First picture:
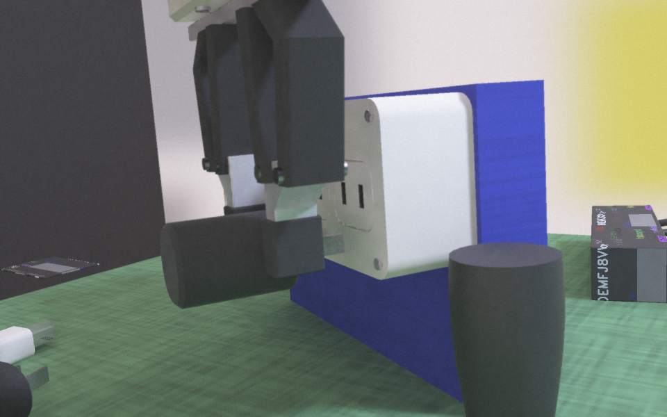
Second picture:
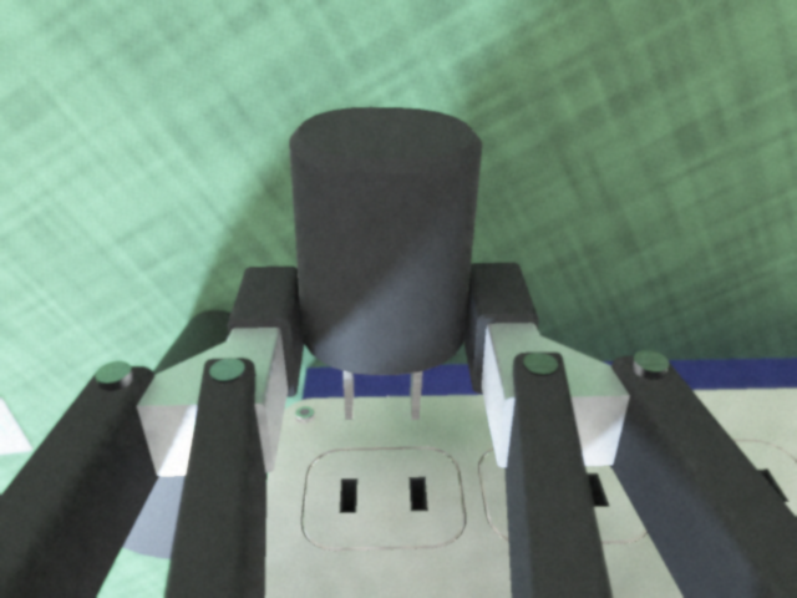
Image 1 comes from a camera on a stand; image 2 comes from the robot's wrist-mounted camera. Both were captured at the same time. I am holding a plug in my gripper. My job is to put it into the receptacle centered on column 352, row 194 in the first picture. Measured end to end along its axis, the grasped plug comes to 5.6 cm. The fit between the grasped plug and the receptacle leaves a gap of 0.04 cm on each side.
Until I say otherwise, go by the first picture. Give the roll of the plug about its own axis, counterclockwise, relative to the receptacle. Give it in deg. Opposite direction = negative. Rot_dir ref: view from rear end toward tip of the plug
0
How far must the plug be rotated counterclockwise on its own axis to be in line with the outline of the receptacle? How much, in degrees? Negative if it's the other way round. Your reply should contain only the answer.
0
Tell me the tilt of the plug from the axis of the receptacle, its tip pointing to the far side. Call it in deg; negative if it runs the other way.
-2
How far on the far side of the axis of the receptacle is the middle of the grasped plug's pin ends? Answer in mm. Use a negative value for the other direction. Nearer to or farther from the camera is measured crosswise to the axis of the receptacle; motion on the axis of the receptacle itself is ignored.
2.6
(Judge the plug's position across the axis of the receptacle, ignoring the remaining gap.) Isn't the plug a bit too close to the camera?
No
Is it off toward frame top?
No
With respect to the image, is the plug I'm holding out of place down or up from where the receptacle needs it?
down
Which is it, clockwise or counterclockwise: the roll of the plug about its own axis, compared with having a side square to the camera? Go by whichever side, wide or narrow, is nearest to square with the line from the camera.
Clockwise
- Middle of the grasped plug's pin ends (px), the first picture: [335, 239]
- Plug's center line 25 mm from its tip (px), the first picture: [265, 250]
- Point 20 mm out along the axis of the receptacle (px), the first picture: [298, 202]
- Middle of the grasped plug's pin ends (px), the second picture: [382, 409]
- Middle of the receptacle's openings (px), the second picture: [383, 494]
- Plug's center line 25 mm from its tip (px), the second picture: [383, 302]
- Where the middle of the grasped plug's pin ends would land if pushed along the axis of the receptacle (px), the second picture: [382, 437]
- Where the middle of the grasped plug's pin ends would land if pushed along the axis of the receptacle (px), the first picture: [355, 236]
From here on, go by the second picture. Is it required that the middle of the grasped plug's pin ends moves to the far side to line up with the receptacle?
No
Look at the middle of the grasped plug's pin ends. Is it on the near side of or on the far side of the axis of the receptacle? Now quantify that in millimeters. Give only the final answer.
14.5 mm to the far side
